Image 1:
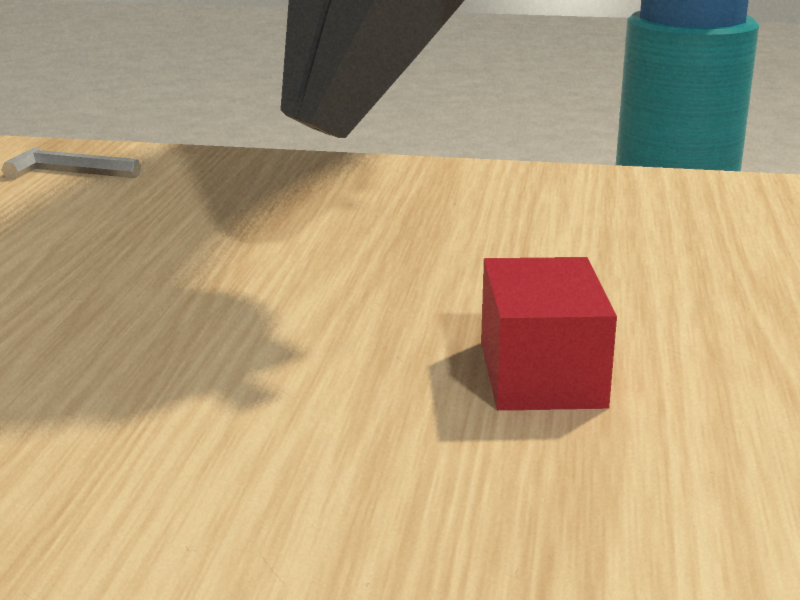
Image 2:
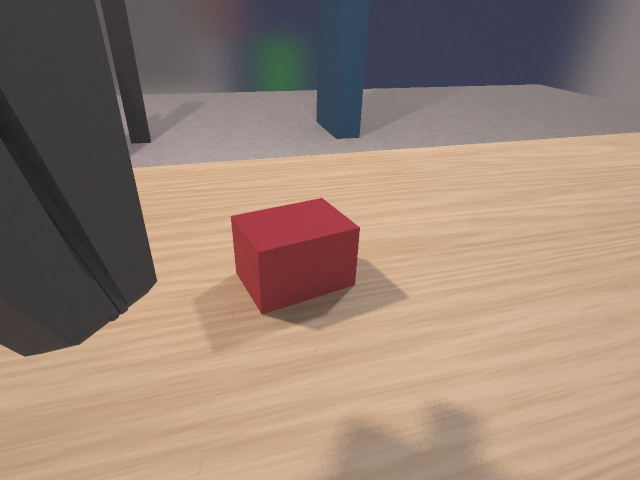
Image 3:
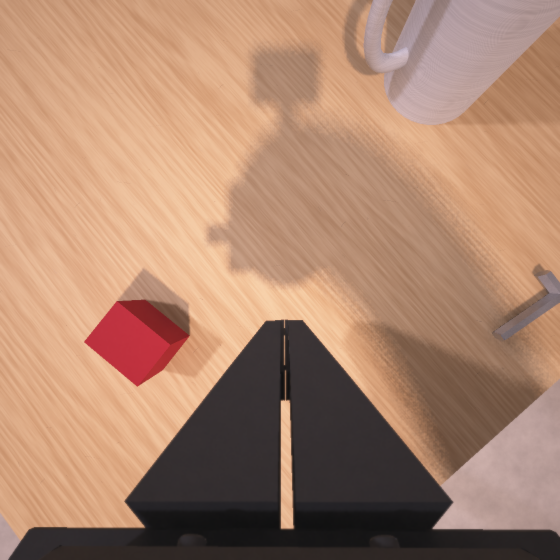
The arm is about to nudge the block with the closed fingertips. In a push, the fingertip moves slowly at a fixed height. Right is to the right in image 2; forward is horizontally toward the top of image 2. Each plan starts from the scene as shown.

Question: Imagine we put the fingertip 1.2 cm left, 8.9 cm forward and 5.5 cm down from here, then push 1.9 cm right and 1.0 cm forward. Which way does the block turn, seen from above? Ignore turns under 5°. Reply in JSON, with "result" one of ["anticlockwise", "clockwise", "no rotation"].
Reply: {"result": "clockwise"}

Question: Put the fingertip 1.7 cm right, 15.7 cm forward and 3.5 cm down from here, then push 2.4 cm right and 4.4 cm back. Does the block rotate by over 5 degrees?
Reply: Yes

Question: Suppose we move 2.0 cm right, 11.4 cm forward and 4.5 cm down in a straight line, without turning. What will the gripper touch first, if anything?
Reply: The block

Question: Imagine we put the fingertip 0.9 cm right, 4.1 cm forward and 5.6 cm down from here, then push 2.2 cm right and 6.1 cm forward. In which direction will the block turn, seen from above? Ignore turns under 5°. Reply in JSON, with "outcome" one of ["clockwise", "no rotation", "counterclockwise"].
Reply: {"outcome": "clockwise"}

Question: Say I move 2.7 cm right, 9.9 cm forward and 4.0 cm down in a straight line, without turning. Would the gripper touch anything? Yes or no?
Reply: Yes

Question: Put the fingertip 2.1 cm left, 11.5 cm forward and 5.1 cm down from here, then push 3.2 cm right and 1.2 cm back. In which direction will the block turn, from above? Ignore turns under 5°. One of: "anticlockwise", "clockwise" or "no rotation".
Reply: anticlockwise

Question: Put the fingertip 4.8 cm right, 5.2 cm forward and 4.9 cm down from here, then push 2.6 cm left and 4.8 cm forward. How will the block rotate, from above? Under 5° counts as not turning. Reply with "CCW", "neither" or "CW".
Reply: CW

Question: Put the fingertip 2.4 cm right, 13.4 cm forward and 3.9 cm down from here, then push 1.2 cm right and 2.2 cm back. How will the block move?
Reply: It slides, and turns clockwise by about 25° (seen from above).

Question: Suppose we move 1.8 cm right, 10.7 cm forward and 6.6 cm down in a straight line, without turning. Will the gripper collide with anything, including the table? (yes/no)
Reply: yes
